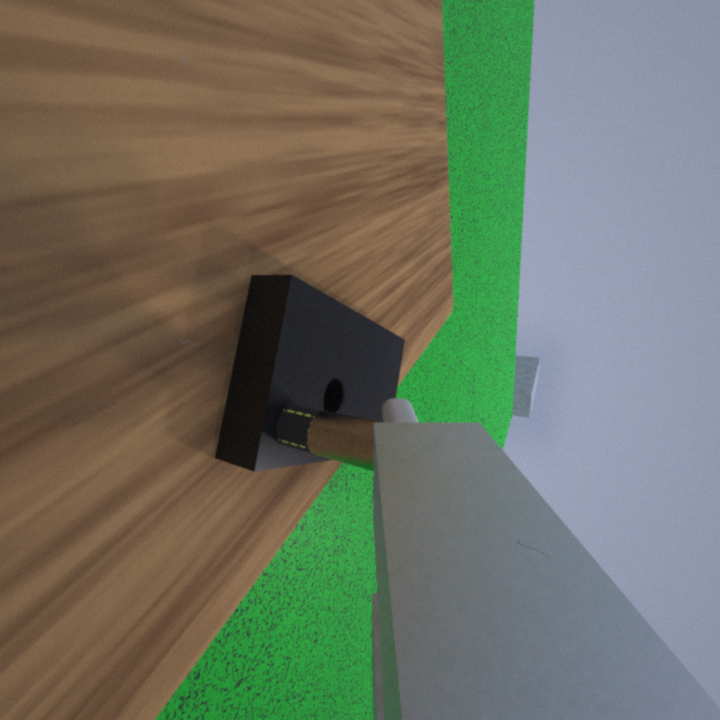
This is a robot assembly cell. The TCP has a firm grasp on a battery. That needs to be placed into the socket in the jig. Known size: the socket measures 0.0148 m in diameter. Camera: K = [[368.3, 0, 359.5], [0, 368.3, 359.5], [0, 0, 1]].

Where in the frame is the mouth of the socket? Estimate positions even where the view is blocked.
(335, 397)
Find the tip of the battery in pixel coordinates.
(290, 424)
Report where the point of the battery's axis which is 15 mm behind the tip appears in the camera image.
(326, 433)
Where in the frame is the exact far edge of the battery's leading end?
(302, 426)
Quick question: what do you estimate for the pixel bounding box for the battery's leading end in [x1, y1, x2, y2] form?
[275, 403, 303, 445]
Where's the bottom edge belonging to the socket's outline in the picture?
(331, 415)
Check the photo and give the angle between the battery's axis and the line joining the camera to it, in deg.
52°
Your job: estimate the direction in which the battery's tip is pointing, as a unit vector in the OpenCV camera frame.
[-0.86, -0.11, 0.49]
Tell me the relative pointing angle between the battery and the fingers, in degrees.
60°
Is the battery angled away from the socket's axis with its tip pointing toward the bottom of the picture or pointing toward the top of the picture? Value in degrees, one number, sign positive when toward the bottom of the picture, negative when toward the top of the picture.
0
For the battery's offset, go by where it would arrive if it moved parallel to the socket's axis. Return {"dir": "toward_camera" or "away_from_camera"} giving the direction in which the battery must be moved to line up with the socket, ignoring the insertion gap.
{"dir": "away_from_camera"}
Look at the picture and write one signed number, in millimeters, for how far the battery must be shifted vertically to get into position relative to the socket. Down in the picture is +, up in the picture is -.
-13.0 mm
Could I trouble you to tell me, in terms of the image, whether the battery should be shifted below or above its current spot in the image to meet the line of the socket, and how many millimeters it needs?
Above, 13.0 mm
